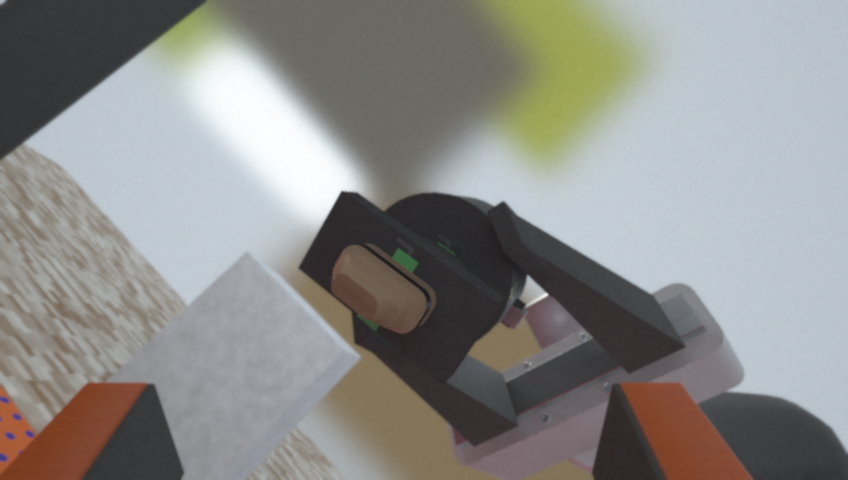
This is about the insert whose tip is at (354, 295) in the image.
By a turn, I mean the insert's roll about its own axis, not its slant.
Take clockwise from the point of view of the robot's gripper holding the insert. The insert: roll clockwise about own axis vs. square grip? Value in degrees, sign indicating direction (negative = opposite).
24
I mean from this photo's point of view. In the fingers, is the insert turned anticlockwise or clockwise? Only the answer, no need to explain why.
Anticlockwise
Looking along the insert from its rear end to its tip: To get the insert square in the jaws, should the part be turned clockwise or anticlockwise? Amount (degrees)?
24° anticlockwise
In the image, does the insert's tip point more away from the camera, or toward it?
Toward
